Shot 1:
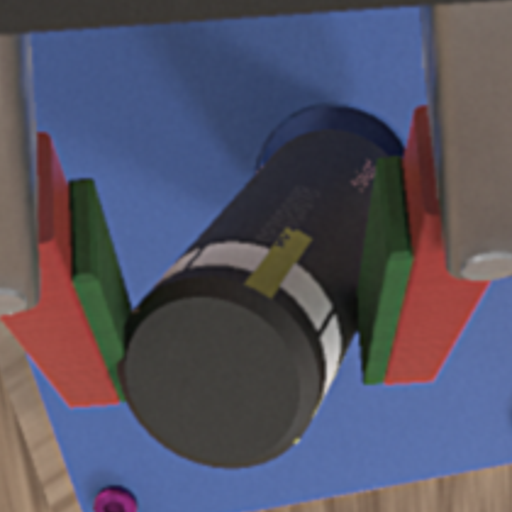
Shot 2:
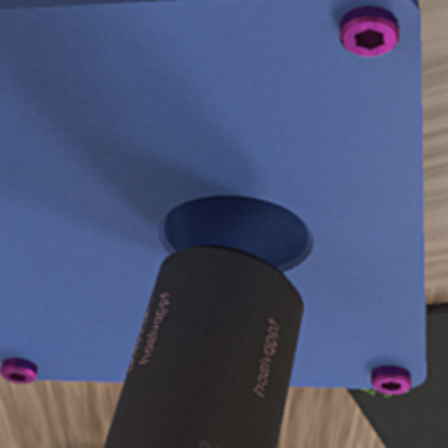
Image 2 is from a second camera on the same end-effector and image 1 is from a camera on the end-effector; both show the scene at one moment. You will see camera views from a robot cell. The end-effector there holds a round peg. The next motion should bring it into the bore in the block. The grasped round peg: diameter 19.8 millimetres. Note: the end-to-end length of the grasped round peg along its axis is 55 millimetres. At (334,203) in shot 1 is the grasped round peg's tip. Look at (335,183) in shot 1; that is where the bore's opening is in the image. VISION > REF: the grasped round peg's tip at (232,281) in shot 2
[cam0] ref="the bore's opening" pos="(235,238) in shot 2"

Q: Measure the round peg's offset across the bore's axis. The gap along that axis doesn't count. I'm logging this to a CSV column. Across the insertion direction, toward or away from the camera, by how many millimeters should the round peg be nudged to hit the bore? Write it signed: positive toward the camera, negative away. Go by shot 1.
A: 0.8
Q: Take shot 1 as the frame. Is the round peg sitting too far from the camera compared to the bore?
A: Yes
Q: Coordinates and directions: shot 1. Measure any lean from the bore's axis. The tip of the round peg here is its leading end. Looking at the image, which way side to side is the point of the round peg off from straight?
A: Right
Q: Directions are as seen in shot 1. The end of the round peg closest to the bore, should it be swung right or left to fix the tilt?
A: It should be swung left.
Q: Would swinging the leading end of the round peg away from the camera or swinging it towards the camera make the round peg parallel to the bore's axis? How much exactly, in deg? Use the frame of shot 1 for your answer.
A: 1° away
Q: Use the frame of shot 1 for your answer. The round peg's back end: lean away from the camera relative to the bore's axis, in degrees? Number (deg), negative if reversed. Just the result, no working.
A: 1
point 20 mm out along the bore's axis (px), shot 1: (332,233)
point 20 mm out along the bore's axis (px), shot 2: (229,384)
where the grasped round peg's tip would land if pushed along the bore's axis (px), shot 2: (234,242)
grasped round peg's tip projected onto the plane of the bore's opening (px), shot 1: (335,189)
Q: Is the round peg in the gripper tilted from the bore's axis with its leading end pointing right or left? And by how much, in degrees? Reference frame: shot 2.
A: 11° right
